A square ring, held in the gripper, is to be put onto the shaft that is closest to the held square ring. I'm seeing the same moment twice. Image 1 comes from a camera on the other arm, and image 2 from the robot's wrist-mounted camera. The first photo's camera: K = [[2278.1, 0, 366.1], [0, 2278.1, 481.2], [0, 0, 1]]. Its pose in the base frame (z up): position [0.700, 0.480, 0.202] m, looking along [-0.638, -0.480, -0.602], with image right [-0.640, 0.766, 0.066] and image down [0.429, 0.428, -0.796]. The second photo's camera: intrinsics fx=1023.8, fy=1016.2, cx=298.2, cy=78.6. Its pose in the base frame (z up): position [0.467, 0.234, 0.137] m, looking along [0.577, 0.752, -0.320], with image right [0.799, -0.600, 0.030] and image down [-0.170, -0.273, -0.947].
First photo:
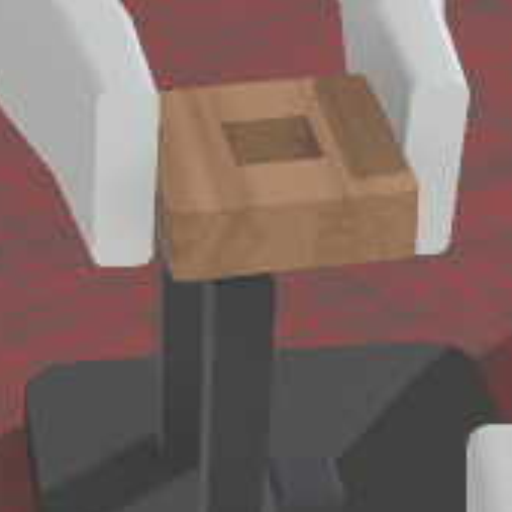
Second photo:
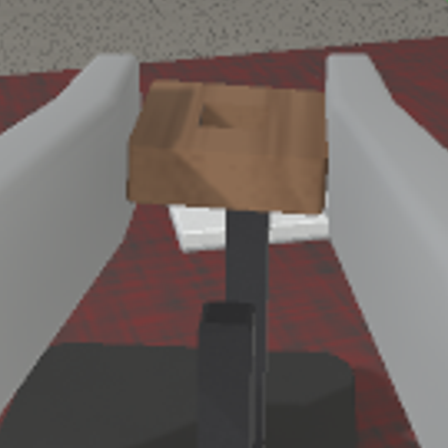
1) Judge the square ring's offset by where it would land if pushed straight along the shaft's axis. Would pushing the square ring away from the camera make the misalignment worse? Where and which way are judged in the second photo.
Yes
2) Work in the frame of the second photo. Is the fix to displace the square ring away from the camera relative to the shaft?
No
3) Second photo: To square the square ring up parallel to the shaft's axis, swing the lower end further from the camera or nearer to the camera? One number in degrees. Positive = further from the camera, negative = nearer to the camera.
-0.4
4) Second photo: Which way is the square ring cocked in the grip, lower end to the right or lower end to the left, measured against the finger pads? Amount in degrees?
Left, 4.4°
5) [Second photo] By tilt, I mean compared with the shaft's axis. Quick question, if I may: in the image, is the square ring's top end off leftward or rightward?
It is off 2.6° rightward.
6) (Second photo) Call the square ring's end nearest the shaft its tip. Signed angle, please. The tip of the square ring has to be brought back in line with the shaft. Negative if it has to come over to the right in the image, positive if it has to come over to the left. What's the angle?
-2.6°
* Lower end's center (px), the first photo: (272, 207)
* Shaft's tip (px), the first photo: (241, 264)
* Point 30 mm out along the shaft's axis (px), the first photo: (250, 24)
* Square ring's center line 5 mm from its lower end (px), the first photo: (272, 166)
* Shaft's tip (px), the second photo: (227, 312)
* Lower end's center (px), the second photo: (231, 169)
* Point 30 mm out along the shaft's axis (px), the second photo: (229, 101)
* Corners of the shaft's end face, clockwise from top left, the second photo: (209, 301), (249, 302), (246, 324), (204, 323)
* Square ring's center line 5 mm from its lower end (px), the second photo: (233, 137)
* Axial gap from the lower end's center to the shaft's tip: 15.0 mm
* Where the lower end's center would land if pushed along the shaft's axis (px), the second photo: (230, 264)
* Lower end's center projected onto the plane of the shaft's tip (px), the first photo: (266, 326)
